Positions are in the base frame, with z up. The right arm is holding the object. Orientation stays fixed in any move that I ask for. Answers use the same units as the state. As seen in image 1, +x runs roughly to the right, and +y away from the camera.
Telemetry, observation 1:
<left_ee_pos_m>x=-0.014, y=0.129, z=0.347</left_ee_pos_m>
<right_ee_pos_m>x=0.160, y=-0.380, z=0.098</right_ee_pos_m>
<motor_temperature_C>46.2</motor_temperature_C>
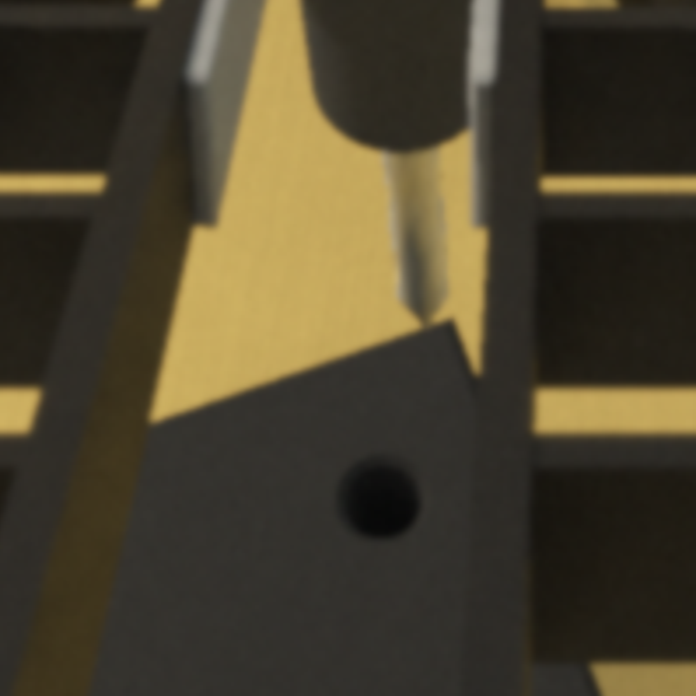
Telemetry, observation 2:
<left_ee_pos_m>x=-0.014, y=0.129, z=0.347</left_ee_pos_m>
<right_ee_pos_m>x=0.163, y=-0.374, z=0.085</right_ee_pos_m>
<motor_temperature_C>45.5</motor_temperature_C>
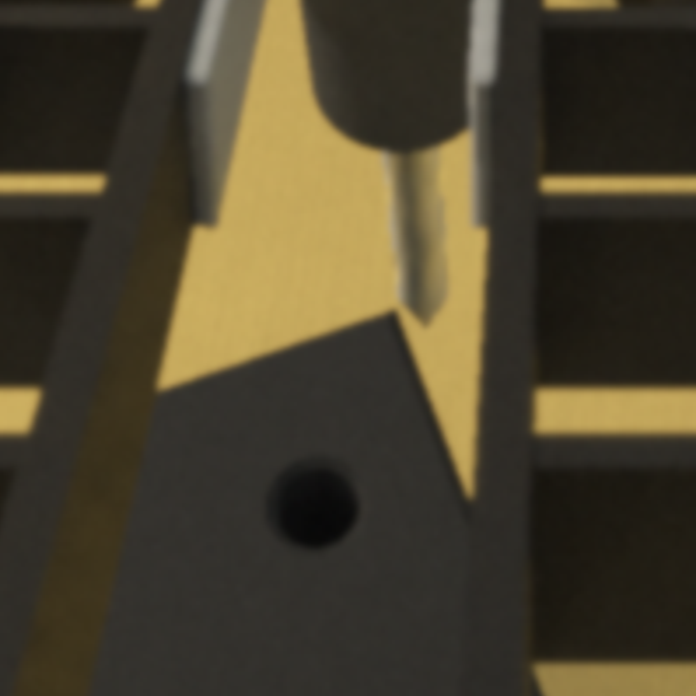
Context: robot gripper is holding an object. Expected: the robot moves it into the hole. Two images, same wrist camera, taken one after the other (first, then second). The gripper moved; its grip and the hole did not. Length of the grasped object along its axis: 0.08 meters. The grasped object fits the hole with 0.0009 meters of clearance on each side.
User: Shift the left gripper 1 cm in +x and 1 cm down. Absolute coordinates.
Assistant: x=-0.004, y=0.129, z=0.337
